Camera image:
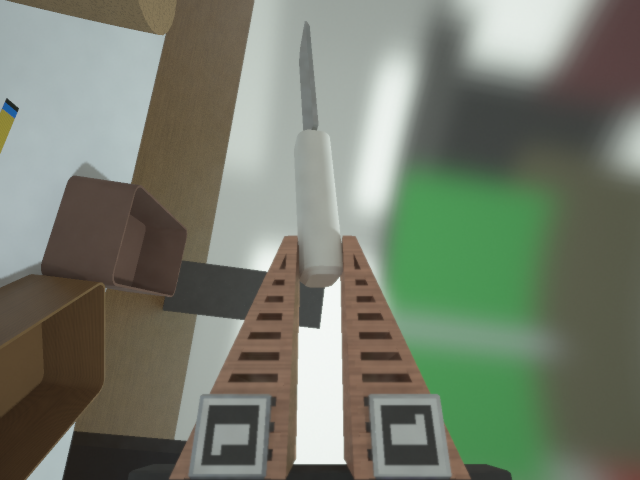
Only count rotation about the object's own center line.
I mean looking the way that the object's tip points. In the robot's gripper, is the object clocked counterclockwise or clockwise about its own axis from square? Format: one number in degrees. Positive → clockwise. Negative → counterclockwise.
12
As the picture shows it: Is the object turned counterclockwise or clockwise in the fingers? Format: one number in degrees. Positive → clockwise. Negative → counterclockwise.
12
